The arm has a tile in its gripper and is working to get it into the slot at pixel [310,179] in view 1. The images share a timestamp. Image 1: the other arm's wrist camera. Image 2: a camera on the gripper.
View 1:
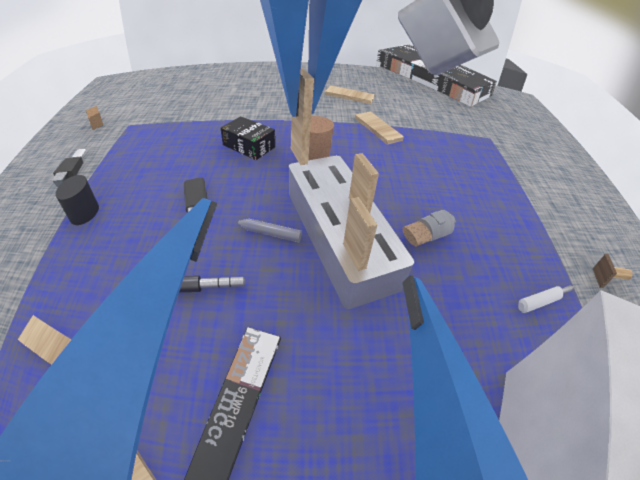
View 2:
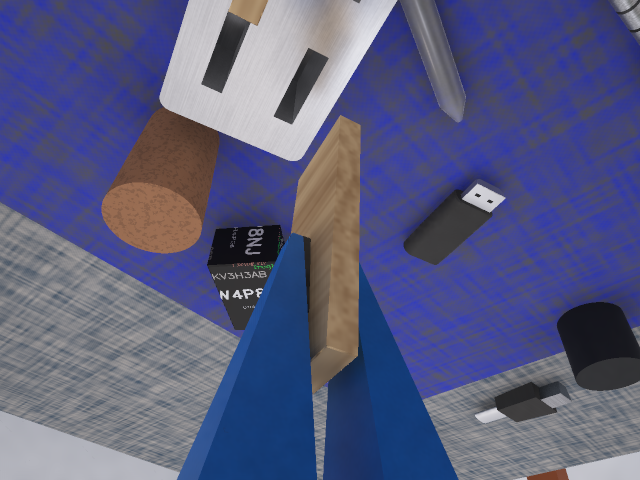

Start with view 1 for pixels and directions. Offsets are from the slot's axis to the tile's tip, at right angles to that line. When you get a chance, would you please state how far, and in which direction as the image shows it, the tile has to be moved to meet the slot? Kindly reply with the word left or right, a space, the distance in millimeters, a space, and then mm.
right 9 mm

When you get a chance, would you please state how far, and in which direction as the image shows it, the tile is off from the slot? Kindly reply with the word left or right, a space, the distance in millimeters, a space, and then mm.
left 9 mm

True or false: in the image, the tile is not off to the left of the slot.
False

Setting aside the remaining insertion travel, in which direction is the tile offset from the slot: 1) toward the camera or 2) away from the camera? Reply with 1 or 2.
1

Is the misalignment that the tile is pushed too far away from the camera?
No
